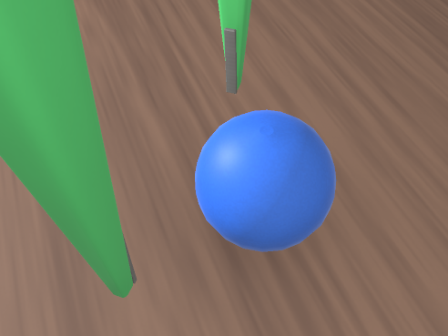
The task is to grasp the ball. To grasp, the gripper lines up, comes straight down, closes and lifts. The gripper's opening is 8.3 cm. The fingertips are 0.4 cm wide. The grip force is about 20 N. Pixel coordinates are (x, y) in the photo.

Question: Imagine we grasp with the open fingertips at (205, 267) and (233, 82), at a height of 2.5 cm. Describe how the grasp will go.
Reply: It slips out as the fingers close.
